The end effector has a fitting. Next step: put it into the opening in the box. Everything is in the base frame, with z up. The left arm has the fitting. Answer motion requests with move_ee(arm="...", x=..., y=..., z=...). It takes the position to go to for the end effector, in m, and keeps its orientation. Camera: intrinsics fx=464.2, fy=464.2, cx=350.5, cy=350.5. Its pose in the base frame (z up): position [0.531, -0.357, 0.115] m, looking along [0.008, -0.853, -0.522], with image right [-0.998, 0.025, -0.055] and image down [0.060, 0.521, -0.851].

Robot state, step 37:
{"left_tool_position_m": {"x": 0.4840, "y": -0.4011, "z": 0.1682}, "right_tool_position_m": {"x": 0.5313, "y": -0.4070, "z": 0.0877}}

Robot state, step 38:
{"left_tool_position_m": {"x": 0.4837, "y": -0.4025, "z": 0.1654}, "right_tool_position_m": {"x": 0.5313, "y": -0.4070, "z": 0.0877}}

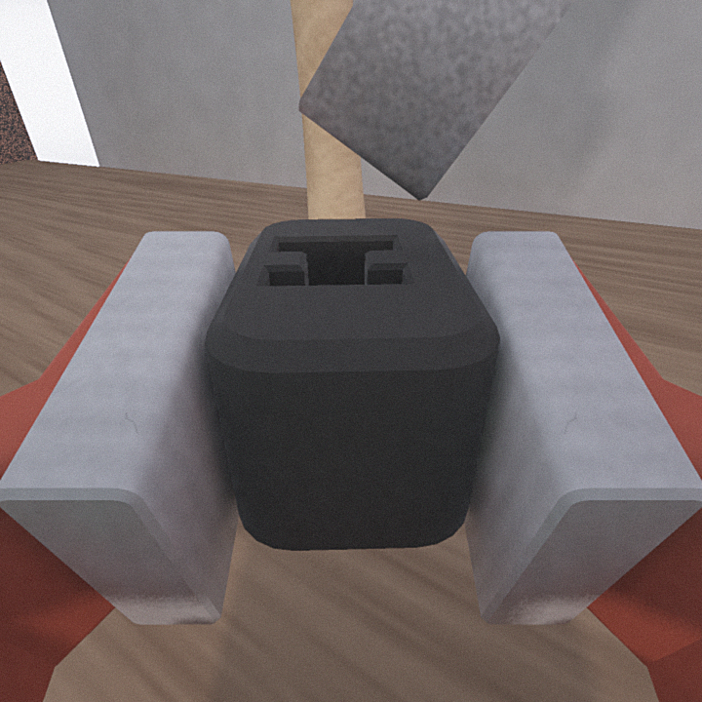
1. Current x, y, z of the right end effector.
{"x": 0.5313, "y": -0.4070, "z": 0.0877}
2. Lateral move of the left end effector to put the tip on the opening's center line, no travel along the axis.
move_ee(arm="left", x=0.4861, y=-0.4023, z=0.1655)
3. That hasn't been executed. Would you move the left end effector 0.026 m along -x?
move_ee(arm="left", x=0.4577, y=-0.4025, z=0.1654)
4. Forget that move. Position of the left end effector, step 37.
{"x": 0.4840, "y": -0.4011, "z": 0.1682}
